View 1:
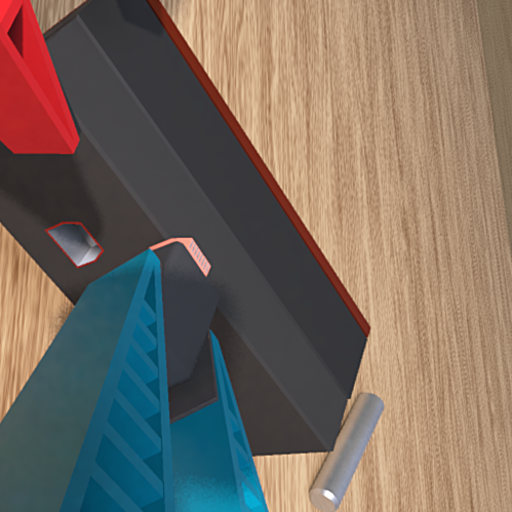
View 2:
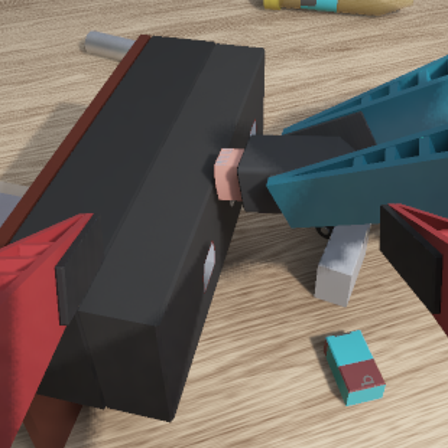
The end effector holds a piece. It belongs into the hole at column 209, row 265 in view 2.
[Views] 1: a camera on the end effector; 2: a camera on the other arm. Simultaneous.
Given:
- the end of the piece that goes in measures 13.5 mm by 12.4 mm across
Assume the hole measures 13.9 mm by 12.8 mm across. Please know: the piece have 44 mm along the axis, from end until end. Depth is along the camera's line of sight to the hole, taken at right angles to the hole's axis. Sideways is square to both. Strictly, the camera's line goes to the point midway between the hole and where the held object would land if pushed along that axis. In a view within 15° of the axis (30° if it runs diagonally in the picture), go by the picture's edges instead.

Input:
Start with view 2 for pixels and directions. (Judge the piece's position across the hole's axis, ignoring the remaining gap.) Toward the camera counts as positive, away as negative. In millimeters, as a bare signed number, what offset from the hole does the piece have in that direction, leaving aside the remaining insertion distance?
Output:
11.2
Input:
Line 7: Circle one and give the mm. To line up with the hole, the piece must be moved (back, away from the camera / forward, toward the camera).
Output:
Back, away from the camera, 11.2 mm
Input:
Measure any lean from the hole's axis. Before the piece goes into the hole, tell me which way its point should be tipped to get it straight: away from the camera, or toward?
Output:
Toward
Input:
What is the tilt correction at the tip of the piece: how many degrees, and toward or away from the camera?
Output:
7° toward the camera
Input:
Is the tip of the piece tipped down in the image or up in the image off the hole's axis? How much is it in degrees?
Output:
down, 5°
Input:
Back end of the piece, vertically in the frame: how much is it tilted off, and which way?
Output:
5°, up
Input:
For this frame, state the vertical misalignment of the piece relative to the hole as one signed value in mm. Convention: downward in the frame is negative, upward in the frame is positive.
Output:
+31.4 mm
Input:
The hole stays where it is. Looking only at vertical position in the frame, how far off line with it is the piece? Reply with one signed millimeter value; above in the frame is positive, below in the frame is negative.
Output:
+31.4 mm
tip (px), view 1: (182, 258)
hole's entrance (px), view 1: (76, 243)
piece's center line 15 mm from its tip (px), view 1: (166, 294)
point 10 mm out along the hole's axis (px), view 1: (59, 265)
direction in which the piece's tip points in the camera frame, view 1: [0.29, -0.64, 0.71]
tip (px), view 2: (220, 172)
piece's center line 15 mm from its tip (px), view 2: (265, 173)
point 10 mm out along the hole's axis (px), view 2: (237, 270)
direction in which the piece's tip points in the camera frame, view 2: [-0.95, -0.03, 0.30]
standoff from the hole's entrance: 1.1 mm
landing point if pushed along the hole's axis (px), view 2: (217, 171)
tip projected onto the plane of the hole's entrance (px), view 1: (183, 256)
